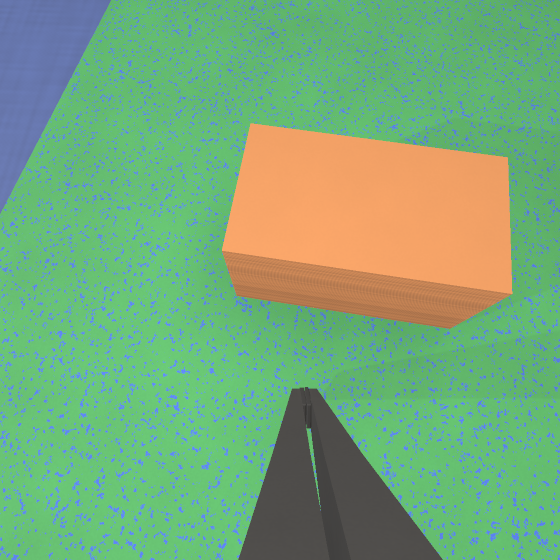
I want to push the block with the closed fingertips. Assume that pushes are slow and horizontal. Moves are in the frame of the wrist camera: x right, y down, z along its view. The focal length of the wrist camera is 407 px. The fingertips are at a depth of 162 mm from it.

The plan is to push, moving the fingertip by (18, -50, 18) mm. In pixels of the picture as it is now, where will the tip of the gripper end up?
(342, 273)

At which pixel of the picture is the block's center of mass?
(357, 234)

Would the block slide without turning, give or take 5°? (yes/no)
yes

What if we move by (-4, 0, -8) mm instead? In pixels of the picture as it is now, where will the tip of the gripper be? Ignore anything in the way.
(293, 403)

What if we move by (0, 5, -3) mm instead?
(304, 413)

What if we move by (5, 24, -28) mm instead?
(324, 494)
